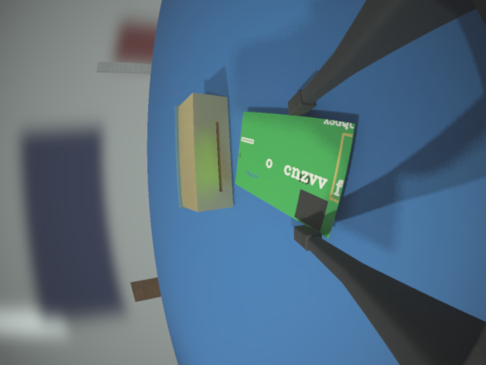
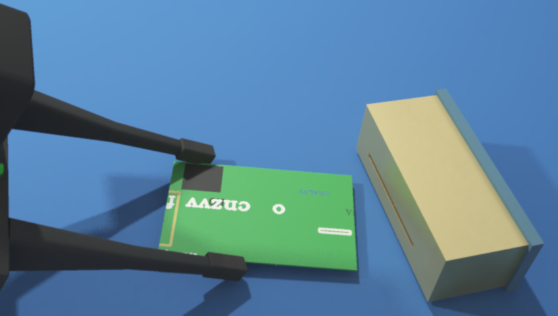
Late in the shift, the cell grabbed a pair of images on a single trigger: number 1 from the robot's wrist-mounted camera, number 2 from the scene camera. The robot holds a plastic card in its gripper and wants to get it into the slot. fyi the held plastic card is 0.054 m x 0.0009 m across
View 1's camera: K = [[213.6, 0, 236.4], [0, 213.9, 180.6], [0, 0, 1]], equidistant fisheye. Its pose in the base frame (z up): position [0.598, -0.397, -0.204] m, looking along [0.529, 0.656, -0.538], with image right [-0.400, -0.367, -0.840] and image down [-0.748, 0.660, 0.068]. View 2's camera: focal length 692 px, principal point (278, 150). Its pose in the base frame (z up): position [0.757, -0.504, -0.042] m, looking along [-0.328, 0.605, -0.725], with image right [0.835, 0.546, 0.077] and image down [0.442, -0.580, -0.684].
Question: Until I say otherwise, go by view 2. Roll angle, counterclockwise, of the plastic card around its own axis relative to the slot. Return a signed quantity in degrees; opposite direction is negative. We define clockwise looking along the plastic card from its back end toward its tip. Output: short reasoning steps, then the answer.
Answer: Across its tip, its midline runs from (352, 178) to (357, 268)
Matched to the slot, that would run from (352, 178) to (357, 267)
So it's rolled about 0°
Final answer: 0
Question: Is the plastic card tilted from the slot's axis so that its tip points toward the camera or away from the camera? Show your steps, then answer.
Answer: If it were straight, the plastic card would be seen about 71° from end-on
It's seen about 81° from end-on
Its back end leans 81 - 71 = 10° away from the camera, so its tip points toward the camera
Final answer: toward
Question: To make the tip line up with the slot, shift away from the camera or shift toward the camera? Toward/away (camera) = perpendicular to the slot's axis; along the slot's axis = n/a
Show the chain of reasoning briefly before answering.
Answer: View 2: tip at (354, 220), slot at (389, 197)
View 1: tip at (239, 148), slot at (219, 156)
Let g be the gap along the axis, d the offset away from view 2's camera, and s the offset downward in view 2
s ≈ 7.7 mm
In view 2 it looks 17.5 mm out along the axis: 0.93 g + 0.37 d = 17.5
In view 1 it looks -2.5 mm across the axis (down is positive): 0.71 d - 0.7 s = -2.5
Solving: g = 17.2 mm, d = 4.1 mm
Final answer: toward
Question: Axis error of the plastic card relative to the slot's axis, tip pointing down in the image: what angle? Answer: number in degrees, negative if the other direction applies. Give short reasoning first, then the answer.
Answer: Tip at (354, 220)
50 mm back along its center line: (245, 212)
If it were straight, that would be at (248, 239)
The difference has a component of 27.3 px up in the image
At about 2.24 px/mm, that's 27.3 / 2.24 = 12.2 mm
Its back end leans asin(12.2 / 50) = 14° that way, so its tip points down in the image
Final answer: 14
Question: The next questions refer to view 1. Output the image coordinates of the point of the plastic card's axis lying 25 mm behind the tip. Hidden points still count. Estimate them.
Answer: (260, 155)
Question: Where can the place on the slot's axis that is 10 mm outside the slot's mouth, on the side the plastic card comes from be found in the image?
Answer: (225, 154)
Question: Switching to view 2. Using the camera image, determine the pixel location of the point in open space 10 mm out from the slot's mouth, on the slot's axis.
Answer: (369, 200)
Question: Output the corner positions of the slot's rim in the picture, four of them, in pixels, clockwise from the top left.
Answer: (369, 152), (413, 244), (412, 248), (368, 155)
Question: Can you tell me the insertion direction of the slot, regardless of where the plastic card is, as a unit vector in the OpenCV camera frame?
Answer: [0.96, -0.14, 0.23]
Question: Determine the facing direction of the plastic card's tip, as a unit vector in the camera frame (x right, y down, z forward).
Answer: [1.00, 0.08, 0.04]
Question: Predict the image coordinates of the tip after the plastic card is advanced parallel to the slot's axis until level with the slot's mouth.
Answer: (389, 214)
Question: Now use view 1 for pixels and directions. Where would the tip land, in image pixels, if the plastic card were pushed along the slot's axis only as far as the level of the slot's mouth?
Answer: (227, 151)
